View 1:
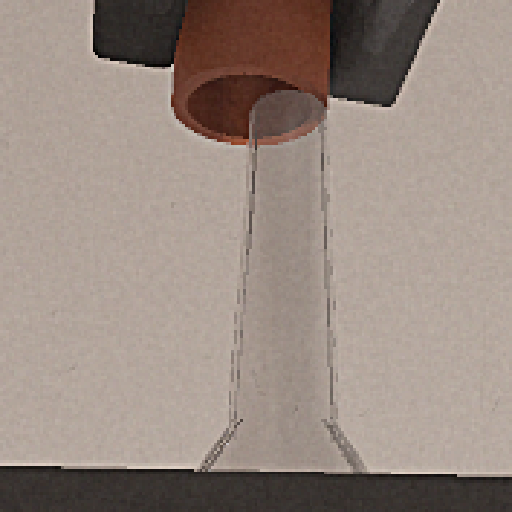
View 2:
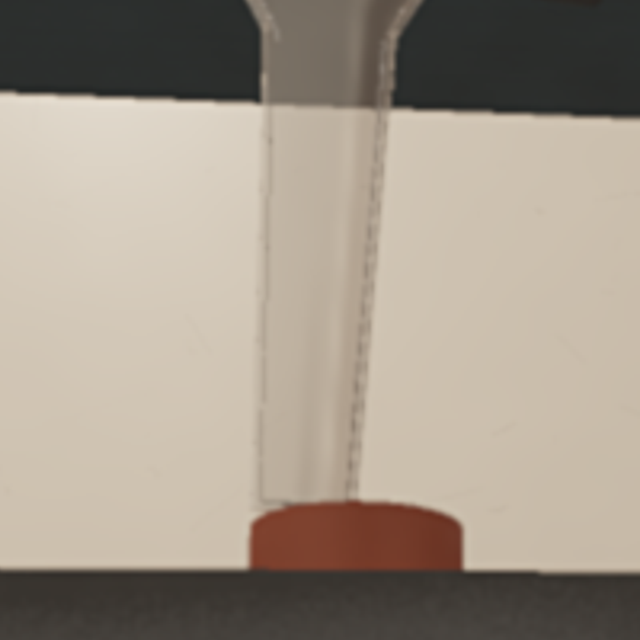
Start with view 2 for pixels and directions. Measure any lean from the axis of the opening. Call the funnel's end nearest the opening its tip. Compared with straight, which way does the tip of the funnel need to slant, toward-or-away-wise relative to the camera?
Toward the camera
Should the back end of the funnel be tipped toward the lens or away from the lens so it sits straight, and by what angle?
Away from the lens, 13.5°
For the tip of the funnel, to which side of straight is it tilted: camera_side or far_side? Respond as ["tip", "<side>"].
["tip", "far_side"]
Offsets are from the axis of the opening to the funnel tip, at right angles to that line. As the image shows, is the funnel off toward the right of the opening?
No
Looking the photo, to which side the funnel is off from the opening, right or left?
Left
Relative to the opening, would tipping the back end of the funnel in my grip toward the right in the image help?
No
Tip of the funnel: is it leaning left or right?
Left.
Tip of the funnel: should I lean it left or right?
Right.
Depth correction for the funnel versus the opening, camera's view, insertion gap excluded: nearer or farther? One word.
farther
